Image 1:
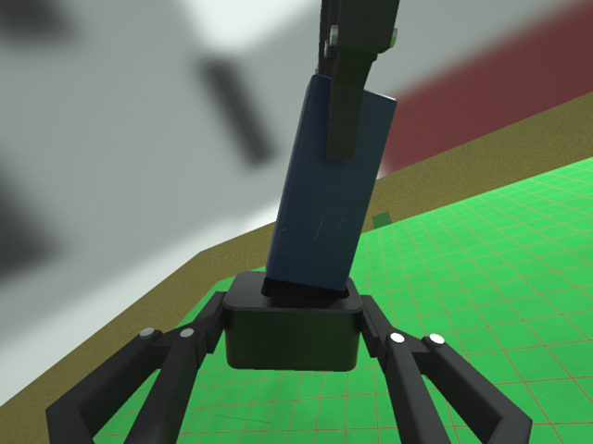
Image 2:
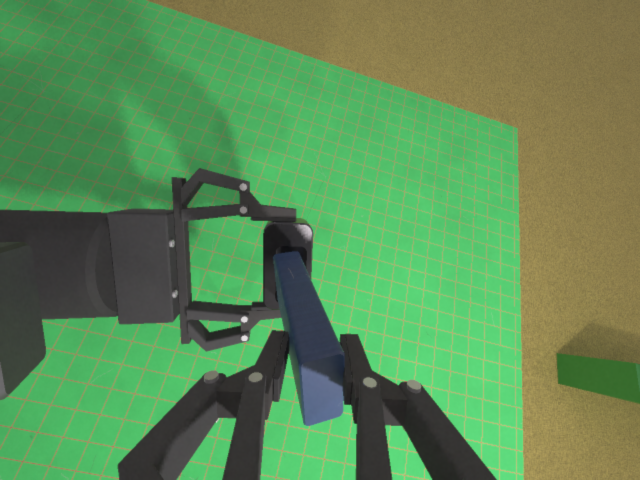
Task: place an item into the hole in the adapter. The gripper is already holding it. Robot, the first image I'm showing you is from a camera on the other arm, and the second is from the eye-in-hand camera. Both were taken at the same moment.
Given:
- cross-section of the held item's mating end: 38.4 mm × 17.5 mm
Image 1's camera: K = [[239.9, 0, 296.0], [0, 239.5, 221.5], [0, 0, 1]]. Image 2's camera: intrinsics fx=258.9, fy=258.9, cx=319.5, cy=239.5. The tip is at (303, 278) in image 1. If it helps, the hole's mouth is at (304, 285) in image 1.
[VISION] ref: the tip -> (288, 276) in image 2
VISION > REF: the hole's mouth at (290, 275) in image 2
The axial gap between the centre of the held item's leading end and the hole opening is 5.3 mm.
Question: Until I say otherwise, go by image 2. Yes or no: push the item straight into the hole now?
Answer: No. Tilt the item's back end 7.2° left and 12.8° closer to the camera, pivoting on its tip. Roll it 6.7° clockwise, as seen from its back end. Shift the item 2 mm right. Then slide it straight in.

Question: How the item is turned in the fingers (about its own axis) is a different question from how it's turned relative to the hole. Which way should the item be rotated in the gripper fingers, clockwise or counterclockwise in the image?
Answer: Clockwise

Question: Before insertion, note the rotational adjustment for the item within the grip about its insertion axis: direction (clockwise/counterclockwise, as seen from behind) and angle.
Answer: Clockwise, 4.0°

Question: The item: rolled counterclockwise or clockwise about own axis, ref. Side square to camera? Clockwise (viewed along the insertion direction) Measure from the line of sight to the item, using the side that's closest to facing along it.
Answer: Clockwise

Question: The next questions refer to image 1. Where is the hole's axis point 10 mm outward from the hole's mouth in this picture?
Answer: (305, 267)

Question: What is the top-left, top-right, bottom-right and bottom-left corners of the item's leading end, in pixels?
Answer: (266, 265), (334, 278), (344, 291), (267, 278)

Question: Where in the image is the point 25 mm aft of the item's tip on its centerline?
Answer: (316, 229)

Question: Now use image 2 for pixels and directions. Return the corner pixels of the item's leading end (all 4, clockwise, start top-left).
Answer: (273, 254), (298, 251), (300, 296), (278, 300)

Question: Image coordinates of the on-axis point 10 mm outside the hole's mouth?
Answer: (291, 280)

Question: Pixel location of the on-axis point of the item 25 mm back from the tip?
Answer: (294, 298)

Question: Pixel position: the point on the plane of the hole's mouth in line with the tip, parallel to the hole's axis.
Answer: (287, 274)

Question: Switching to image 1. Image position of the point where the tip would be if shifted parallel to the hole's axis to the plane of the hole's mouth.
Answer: (303, 287)

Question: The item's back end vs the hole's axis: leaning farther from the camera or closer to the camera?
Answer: Farther

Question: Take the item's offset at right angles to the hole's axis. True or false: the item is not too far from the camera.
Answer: True
